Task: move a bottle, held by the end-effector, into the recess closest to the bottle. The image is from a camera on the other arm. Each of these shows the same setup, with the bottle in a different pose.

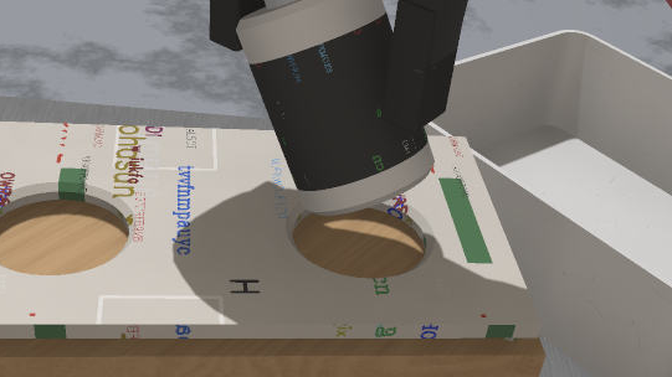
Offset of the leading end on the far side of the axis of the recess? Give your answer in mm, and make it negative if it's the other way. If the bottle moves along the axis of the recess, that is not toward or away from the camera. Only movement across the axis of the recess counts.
-2.0
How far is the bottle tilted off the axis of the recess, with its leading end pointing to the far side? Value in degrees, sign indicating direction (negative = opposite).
-17
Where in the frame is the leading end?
(370, 189)

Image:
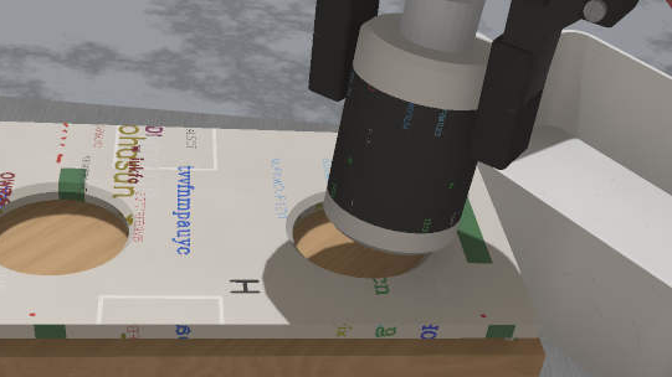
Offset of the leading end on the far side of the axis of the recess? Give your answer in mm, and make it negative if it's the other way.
-2.6
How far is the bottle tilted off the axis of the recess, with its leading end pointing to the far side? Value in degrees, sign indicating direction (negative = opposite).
-7
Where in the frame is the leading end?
(388, 222)
